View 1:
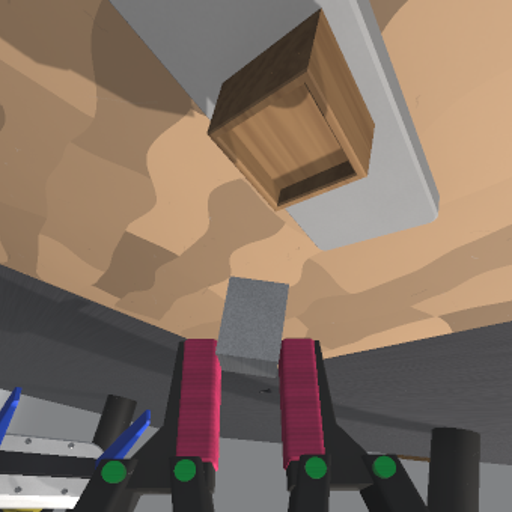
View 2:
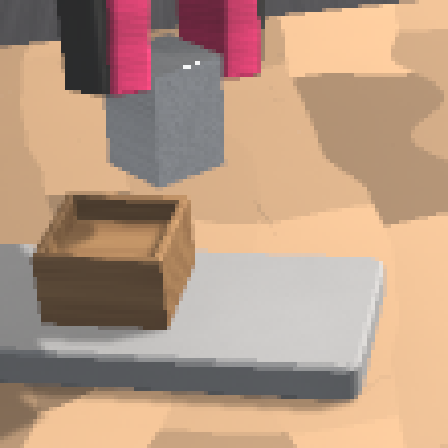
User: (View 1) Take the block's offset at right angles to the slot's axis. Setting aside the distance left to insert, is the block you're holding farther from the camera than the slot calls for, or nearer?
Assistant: Farther

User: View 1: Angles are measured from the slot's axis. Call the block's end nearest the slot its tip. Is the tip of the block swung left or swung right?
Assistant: It's swung left.
